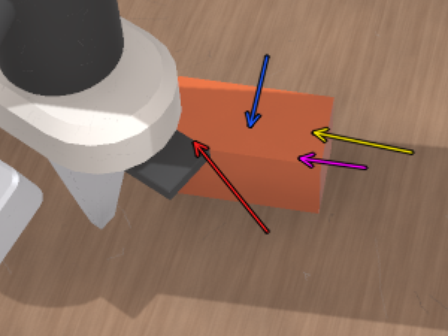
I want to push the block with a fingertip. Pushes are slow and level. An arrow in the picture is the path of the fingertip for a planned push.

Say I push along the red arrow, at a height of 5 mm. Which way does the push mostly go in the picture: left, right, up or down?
up

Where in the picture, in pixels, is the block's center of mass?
(248, 145)

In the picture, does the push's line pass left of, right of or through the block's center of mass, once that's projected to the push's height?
Left of it

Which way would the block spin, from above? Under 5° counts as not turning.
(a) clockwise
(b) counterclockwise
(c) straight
a
